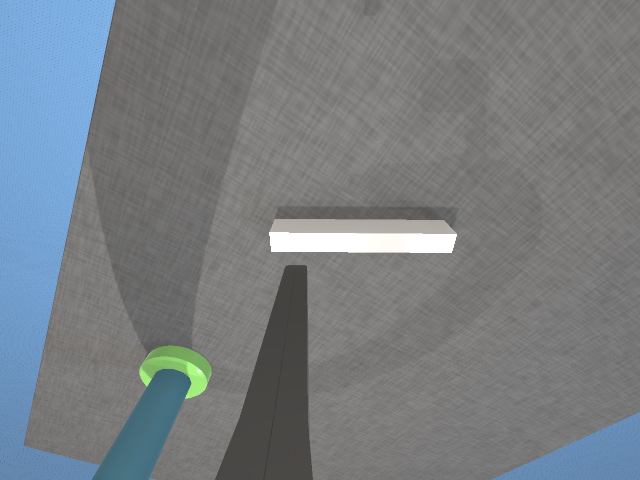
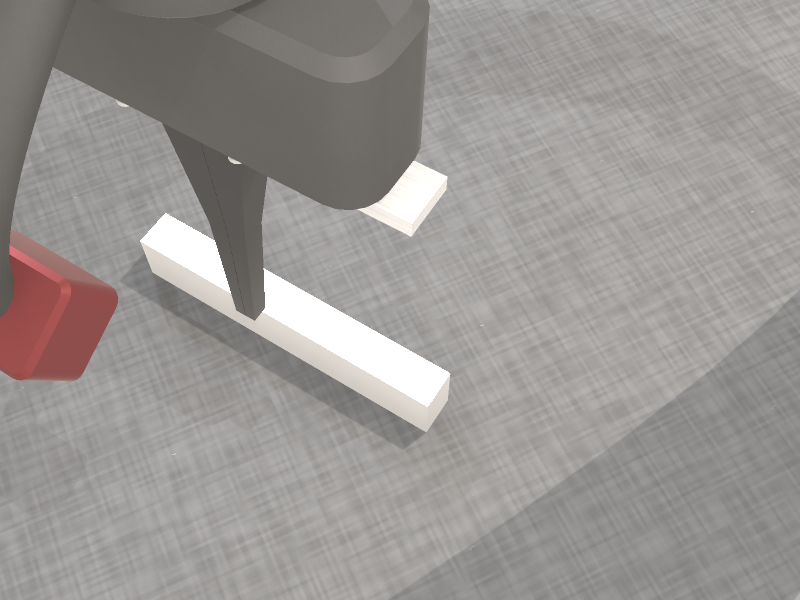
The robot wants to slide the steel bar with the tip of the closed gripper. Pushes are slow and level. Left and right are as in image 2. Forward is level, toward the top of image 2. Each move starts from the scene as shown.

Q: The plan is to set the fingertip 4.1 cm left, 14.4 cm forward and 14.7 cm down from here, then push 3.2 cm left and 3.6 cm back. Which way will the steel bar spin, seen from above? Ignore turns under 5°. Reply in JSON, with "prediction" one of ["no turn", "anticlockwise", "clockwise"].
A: {"prediction": "anticlockwise"}

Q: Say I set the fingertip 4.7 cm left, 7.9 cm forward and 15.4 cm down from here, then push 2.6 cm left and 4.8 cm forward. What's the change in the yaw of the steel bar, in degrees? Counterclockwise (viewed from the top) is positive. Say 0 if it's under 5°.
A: -8

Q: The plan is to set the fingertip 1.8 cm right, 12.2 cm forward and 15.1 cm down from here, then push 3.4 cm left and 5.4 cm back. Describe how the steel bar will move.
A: It slides, and turns counterclockwise by about 15° (seen from above).
